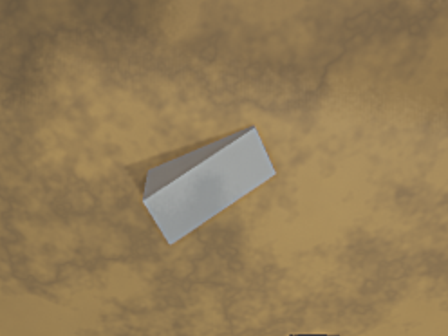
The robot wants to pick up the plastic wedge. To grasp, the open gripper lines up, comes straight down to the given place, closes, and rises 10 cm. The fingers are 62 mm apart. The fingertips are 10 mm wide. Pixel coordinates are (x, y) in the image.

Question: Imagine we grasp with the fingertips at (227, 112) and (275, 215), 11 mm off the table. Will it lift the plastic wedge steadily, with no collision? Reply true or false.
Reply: false
